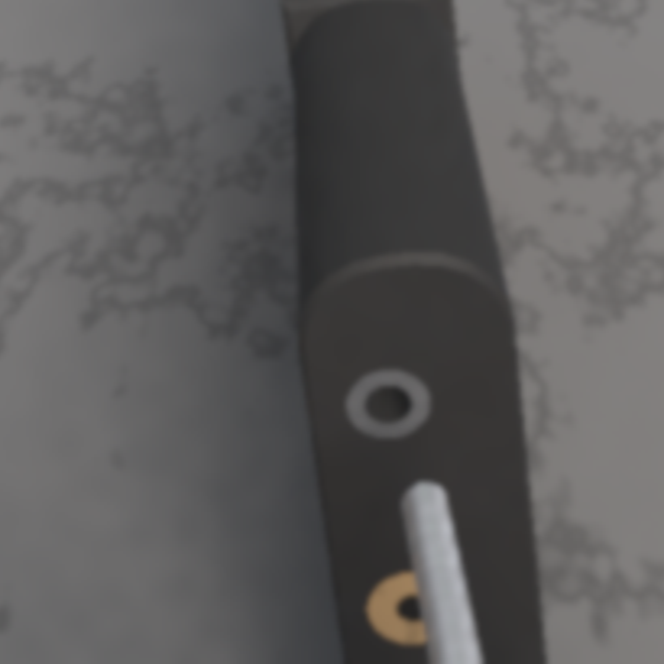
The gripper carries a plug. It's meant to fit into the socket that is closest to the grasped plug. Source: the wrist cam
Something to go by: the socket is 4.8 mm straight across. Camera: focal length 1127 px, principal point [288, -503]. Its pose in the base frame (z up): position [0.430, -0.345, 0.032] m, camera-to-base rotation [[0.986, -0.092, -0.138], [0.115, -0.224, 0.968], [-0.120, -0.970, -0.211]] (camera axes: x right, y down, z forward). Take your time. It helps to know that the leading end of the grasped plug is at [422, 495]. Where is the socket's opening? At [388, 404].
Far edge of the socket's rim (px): [390, 423]
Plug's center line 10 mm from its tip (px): [449, 627]
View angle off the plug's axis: 54°
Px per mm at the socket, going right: 10.1
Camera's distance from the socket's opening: 14.3 cm
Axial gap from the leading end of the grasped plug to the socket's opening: 11.0 mm
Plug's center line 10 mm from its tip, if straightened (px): [438, 629]
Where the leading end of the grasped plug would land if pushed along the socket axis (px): [408, 374]

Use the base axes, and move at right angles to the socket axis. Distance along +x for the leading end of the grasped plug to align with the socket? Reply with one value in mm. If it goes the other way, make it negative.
-2.3

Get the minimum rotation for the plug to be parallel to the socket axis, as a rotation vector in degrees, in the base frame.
[0, 0, -5]

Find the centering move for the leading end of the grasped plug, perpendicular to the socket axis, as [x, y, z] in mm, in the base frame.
[-2.3, -0.3, -3.4]

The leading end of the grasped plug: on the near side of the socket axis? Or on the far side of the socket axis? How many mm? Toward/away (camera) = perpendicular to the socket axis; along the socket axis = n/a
Near side, 3.4 mm

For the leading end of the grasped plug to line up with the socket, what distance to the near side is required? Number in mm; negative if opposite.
-3.4

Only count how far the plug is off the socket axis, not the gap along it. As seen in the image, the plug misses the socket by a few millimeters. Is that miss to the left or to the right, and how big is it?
To the right, 2.3 mm

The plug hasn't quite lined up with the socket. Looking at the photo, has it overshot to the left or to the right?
It has overshot to the right.

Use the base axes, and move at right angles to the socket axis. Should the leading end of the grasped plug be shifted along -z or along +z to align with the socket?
-z
